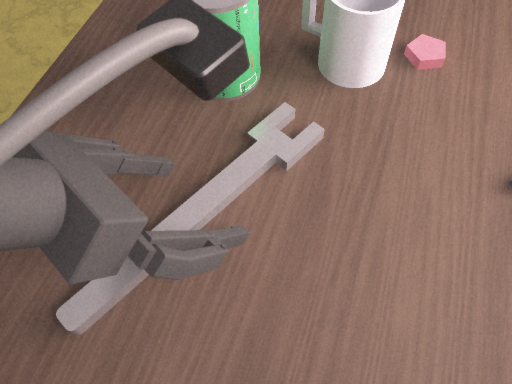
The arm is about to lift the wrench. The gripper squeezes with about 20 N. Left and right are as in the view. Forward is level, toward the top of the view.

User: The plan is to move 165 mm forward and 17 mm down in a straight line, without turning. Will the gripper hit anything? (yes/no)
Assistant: yes
